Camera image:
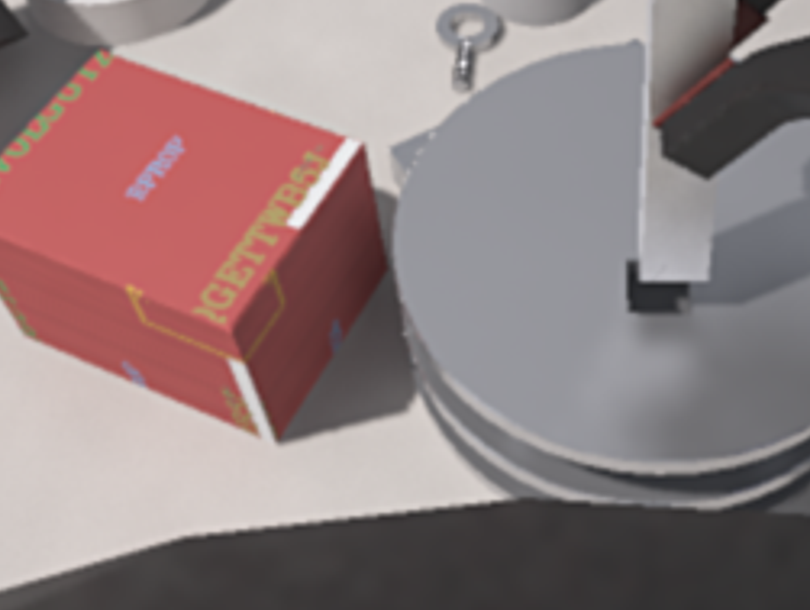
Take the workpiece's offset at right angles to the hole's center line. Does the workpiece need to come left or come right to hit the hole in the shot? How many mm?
Left, 1.7 mm

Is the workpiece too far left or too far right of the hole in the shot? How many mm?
Right, 1.7 mm

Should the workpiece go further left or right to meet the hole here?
left

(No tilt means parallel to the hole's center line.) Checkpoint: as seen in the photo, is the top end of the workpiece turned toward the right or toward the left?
left

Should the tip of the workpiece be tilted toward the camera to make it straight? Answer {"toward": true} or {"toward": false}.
{"toward": false}
